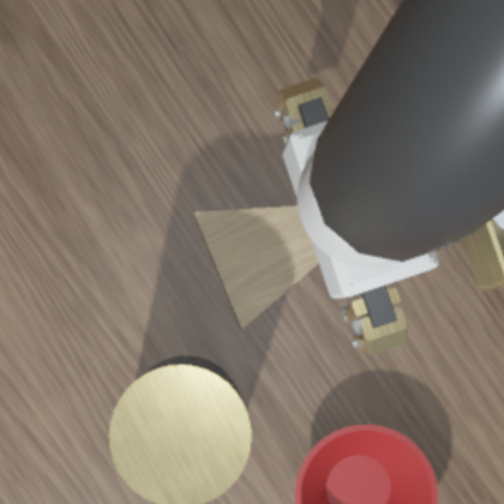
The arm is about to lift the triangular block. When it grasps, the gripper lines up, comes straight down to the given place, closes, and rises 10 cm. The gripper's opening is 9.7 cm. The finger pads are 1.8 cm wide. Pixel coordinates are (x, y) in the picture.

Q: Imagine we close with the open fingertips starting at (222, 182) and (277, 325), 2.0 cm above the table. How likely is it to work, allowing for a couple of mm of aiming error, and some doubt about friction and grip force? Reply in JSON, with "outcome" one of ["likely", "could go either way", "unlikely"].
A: {"outcome": "likely"}
